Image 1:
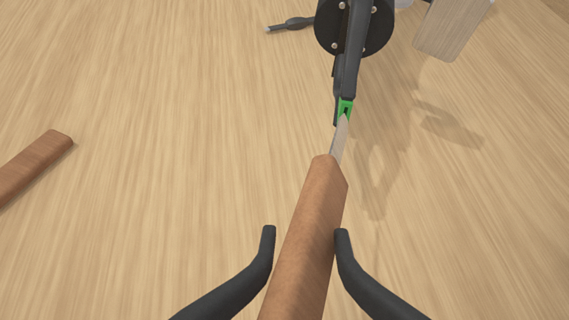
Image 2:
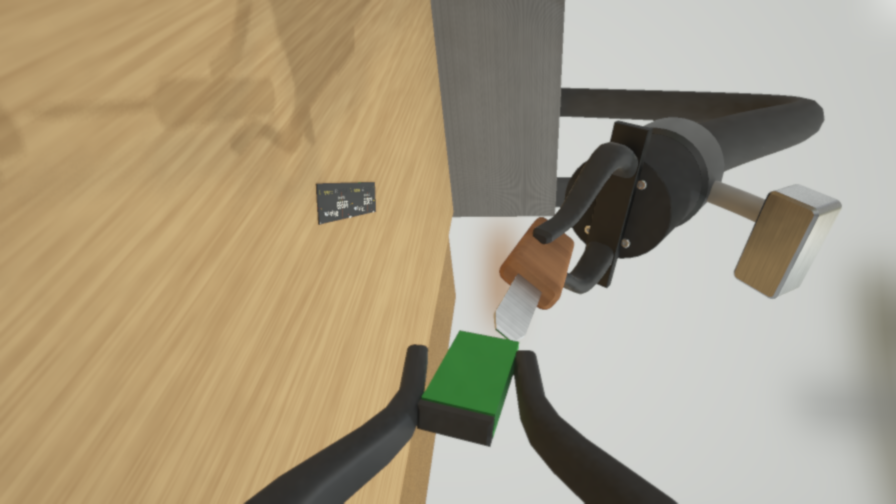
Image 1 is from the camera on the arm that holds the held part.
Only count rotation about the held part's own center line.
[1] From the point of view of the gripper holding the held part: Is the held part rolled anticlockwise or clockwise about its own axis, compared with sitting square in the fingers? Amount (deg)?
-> 28 deg anticlockwise
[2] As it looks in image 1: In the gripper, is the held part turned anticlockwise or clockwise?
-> Anticlockwise
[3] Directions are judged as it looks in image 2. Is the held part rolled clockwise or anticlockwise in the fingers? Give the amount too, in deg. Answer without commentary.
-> 28 deg clockwise
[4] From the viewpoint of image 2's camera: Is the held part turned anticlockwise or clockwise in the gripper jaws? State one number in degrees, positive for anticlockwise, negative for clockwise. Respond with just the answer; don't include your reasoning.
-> -28
